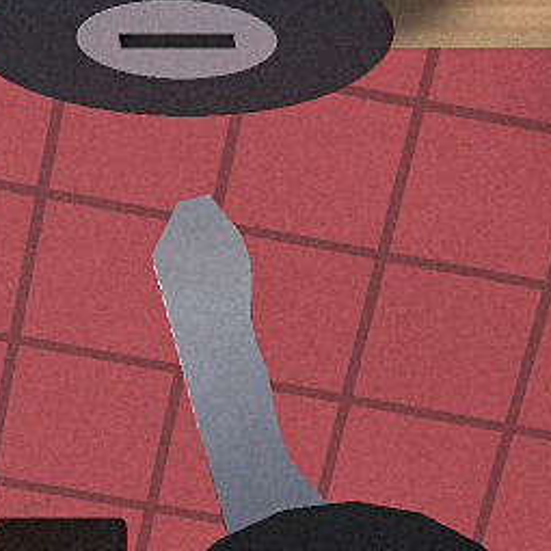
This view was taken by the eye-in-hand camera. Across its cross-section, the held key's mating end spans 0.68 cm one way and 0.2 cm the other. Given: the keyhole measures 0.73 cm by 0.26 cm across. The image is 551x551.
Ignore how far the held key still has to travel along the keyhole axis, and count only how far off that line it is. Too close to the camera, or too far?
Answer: Too far.
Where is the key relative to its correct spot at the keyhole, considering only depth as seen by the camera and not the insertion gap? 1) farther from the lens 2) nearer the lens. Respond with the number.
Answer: 1
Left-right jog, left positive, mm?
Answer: 1 mm
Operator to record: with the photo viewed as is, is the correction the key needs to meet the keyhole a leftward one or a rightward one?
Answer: Leftward
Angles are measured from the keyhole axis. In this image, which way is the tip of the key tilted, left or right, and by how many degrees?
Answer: Left, 15 degrees
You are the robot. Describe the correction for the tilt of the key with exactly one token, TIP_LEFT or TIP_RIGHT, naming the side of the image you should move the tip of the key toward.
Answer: TIP_RIGHT
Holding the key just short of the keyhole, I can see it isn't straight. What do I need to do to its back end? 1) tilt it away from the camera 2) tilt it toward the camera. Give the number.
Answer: 1
